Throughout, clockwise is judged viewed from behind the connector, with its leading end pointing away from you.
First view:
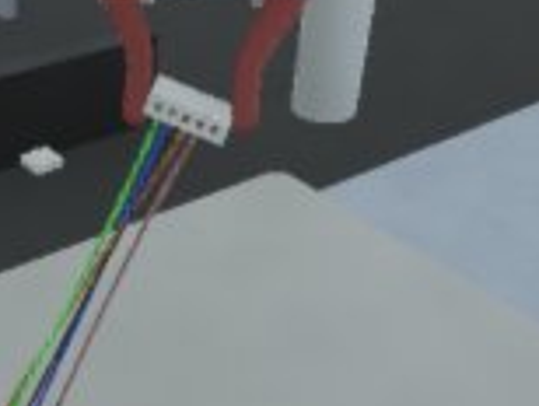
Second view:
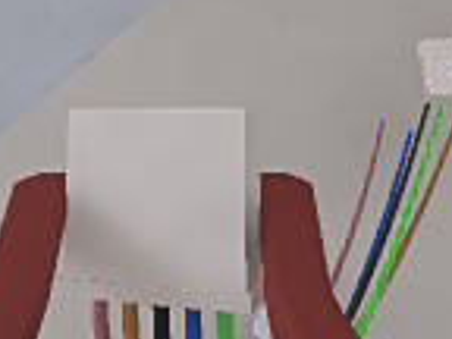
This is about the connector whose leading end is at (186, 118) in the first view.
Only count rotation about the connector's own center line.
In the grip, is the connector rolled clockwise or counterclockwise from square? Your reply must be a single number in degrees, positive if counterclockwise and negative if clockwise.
19.4
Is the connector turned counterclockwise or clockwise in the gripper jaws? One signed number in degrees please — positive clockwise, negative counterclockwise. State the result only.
-19.4
